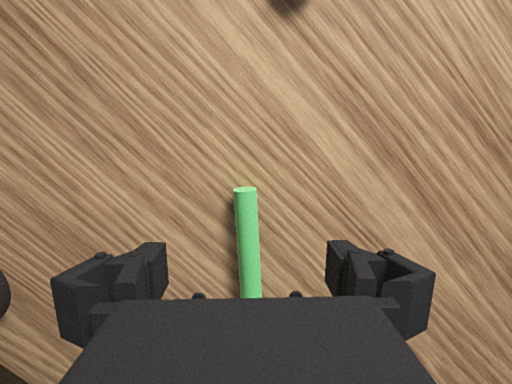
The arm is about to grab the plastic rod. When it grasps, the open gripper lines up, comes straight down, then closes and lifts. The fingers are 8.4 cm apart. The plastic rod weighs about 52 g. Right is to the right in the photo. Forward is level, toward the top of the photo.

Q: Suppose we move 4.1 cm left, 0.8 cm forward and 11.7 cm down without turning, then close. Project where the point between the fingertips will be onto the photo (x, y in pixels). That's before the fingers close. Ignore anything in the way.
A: (203, 195)

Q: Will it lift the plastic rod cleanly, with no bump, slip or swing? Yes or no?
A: No

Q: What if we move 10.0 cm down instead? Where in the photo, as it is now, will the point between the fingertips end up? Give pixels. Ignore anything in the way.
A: (247, 208)

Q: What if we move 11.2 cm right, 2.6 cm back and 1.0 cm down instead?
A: (433, 291)
